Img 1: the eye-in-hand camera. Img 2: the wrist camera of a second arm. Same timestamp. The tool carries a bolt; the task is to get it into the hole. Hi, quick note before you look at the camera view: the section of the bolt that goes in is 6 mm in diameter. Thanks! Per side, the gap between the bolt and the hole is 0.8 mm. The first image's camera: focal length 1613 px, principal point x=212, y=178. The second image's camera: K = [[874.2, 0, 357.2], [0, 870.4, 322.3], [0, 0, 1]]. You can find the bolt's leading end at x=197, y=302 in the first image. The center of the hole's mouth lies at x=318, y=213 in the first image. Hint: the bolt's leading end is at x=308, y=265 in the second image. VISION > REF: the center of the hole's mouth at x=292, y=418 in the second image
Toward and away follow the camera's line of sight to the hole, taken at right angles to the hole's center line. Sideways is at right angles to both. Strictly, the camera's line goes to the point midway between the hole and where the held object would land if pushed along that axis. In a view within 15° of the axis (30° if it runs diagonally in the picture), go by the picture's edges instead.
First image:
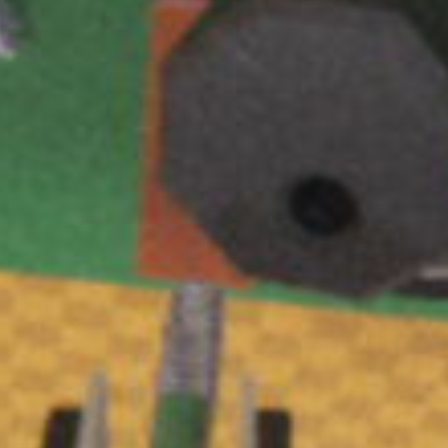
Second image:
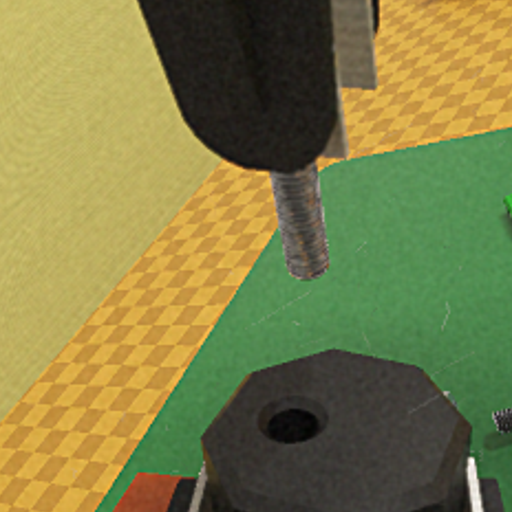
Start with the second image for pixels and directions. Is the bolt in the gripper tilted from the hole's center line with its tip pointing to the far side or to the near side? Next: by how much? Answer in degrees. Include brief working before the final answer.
If it were straight, the bolt would be seen about 58° from end-on
It's seen about 45° from end-on
Its rear end leans 58 - 45 = 13° to the near side, so its tip points to the far side
Answer: 13° to the far side
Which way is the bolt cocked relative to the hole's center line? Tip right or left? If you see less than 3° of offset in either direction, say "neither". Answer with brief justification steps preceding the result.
Tip at x=308, y=265
10 mm back along its center line: x=299, y=210
If it were straight, that would be at x=305, y=199
The difference has a component of 6.1 px left
At about 7.84 px/mm, that's 6.1 / 7.84 = 0.8 mm
Its rear end leans asin(0.8 / 10) = 5° that way, so its tip points right
Answer: right
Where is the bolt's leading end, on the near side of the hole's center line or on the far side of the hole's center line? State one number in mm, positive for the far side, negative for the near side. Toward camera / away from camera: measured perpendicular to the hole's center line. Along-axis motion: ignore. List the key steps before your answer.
The second image: tip at x=308, y=265, hole at x=292, y=418
The first image: tip at x=197, y=302, hole at x=318, y=213
Let g be the gap along the axis, d the offset away from the second image's camera, and s the offset to the right in the second image
s ≈ 3.5 mm
In the second image it looks 20.5 mm out along the axis: 0.75 g + 0.66 d - 0.01 s = 20.5
In the first image it looks -6.8 mm across the axis (right is positive): -0.74 d - 0.68 s = -6.8
Solving: g = 22.1 mm, d = 6.0 mm
Answer: 6.0
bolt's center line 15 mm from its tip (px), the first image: x=186, y=391
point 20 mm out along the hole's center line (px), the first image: x=270, y=310
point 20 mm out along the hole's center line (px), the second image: x=284, y=304
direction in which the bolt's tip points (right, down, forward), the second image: [0.07, 0.66, 0.75]
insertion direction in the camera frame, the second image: [0.01, 0.81, 0.58]
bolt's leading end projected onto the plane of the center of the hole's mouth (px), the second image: x=315, y=390
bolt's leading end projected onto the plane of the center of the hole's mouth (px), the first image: x=257, y=196
